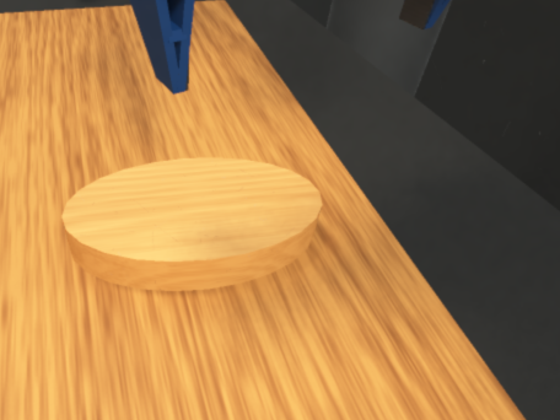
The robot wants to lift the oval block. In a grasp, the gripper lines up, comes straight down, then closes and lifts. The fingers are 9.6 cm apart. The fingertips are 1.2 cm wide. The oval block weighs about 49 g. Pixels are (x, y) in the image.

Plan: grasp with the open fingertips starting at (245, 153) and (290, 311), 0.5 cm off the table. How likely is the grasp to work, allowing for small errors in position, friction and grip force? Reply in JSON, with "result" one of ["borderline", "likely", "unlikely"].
{"result": "likely"}
